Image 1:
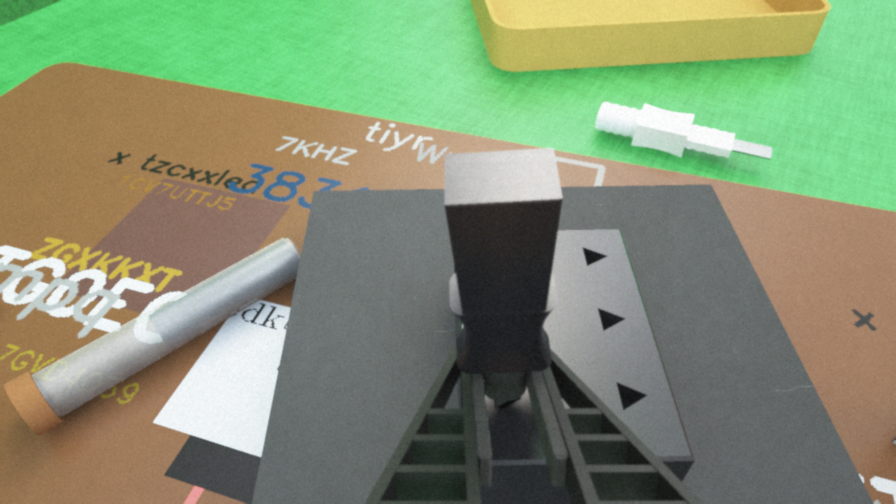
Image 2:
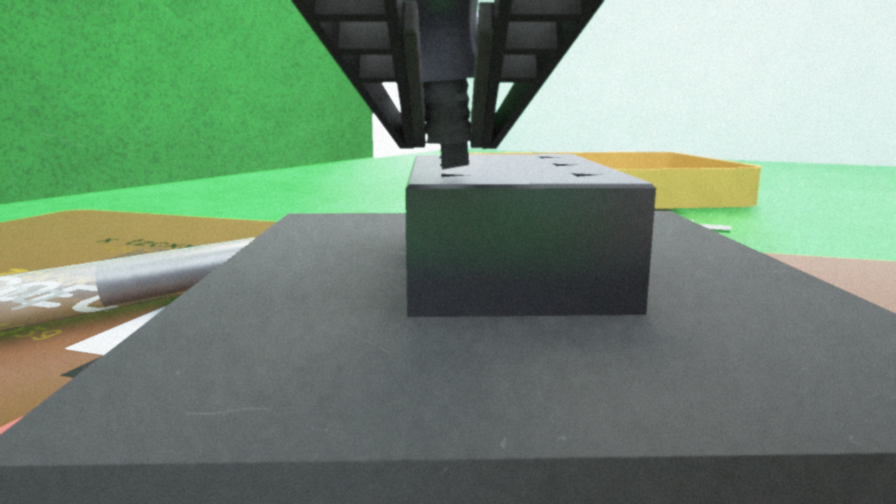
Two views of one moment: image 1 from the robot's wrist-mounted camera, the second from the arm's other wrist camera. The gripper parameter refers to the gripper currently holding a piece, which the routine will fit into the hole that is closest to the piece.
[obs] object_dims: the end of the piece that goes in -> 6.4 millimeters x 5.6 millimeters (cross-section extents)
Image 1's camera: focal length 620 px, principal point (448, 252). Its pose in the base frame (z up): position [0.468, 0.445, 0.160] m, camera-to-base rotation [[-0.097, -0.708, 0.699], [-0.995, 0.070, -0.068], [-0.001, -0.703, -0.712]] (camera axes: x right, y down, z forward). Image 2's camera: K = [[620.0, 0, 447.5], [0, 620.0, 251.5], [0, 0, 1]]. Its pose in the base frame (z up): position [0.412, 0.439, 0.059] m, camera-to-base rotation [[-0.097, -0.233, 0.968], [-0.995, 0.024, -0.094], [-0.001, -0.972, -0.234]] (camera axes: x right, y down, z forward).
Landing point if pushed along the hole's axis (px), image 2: (451, 175)
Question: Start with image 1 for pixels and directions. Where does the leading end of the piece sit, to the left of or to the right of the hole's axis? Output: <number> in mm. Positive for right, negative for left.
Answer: 0.0
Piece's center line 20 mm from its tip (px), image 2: (443, 62)
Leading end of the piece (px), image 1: (503, 393)
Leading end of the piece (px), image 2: (451, 166)
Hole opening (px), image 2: (451, 175)
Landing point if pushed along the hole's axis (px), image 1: (503, 397)
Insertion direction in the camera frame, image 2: [0.00, 0.97, 0.23]
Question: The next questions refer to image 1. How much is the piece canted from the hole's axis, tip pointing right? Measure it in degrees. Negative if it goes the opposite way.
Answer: 3.6
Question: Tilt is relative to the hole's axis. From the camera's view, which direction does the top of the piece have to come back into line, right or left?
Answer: Right
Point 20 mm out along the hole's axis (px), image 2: (451, 71)
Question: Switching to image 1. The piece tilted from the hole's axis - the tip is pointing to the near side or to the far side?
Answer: Far side
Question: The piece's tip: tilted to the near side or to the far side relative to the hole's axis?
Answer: Far side
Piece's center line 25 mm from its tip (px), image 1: (502, 325)
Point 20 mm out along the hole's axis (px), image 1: (510, 341)
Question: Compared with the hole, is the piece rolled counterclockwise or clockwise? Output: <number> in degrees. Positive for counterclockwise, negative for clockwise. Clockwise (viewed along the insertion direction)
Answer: -1.4
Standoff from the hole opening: 1.7 mm
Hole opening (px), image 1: (503, 398)
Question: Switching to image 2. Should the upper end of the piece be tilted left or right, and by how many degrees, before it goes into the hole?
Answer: Right, 4.2 degrees
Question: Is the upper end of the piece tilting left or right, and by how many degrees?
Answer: Left, 4.2 degrees
